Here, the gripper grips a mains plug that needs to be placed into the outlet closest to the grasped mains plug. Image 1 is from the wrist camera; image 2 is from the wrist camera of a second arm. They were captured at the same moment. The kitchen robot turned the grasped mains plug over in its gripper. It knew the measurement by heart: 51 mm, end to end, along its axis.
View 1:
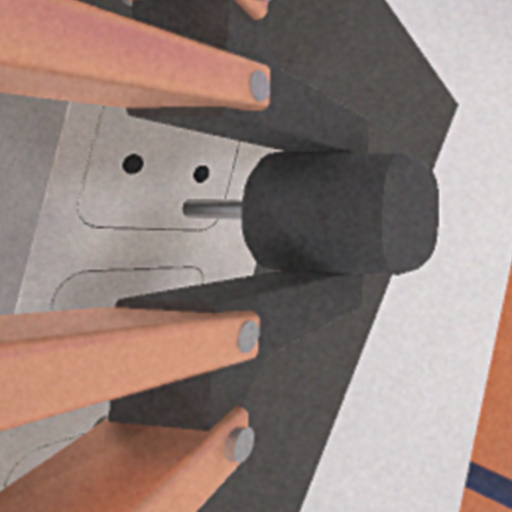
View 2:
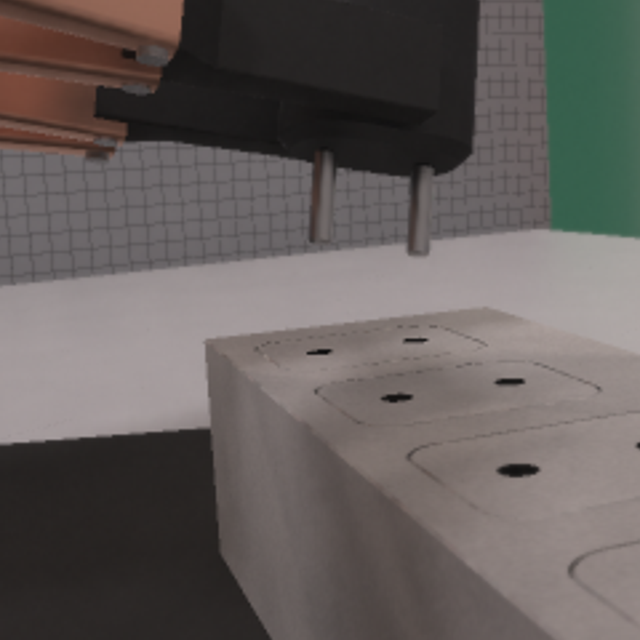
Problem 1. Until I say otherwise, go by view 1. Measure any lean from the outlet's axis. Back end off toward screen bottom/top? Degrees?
Toward screen top, 15°
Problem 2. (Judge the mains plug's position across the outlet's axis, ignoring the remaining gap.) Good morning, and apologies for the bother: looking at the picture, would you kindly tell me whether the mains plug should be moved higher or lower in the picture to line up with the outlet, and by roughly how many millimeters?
Higher, by 5.7 mm
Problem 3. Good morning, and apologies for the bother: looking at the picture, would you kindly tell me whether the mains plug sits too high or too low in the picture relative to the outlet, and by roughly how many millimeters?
Too low, by 5.7 mm
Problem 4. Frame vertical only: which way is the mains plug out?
Toward the bottom
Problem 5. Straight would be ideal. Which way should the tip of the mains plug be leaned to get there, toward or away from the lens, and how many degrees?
Away from the lens, 9°
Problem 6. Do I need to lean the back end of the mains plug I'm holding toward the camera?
Yes.
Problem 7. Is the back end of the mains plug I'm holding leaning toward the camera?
No.
